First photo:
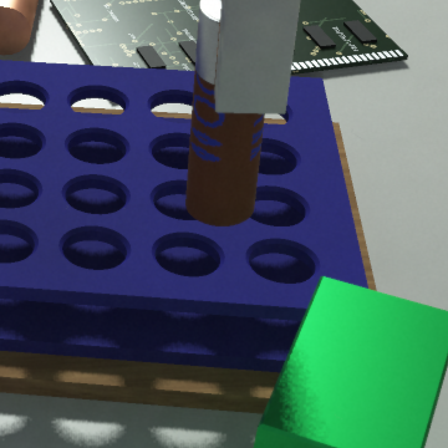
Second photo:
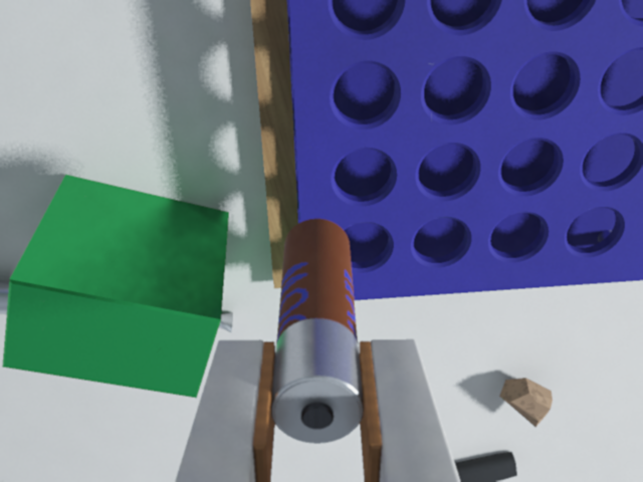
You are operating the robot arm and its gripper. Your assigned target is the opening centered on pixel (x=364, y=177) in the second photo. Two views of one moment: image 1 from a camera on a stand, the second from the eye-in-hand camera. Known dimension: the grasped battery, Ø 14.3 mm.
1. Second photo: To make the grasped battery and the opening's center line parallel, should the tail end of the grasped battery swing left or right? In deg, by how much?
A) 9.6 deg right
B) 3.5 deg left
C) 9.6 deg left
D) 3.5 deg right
D
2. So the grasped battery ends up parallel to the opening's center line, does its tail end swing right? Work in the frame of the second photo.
Yes
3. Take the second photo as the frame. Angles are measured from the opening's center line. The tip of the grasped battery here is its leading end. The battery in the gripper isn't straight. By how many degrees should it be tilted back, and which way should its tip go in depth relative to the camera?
4.2°, tip toward the camera
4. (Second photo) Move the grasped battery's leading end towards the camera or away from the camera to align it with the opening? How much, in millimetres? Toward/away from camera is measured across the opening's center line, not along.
0.9 mm towards
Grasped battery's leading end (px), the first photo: [219, 205]
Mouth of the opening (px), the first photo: [188, 253]
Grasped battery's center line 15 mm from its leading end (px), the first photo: [224, 150]
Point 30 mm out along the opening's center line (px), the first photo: [203, 145]
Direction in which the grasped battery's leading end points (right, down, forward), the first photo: [0.08, 0.76, 0.65]
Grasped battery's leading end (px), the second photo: [316, 246]
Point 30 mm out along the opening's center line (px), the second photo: [383, 244]
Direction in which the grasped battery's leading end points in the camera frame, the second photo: [-0.01, -0.50, 0.86]
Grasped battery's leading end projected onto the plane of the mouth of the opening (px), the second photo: [309, 192]
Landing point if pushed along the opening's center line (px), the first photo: [205, 293]
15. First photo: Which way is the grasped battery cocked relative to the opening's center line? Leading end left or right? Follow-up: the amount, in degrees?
2.9 deg right
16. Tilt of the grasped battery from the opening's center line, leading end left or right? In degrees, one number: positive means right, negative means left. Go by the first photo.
+2.9
